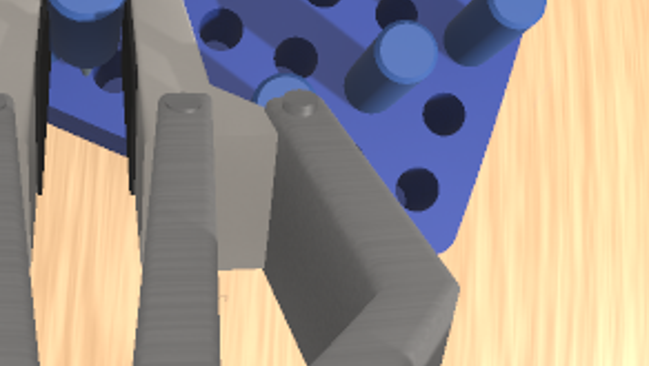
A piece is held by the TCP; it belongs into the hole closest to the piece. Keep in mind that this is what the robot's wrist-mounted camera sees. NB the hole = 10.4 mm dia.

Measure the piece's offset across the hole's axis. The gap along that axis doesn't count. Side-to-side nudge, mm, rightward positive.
6.2 mm

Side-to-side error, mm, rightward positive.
-6.2 mm

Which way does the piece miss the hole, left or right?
left

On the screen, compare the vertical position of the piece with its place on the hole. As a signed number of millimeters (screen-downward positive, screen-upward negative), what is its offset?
+1.7 mm

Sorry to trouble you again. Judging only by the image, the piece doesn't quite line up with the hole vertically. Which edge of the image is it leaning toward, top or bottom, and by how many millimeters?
Bottom, 1.7 mm

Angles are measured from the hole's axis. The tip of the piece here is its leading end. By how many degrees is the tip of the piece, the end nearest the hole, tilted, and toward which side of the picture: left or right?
3.9° to the left
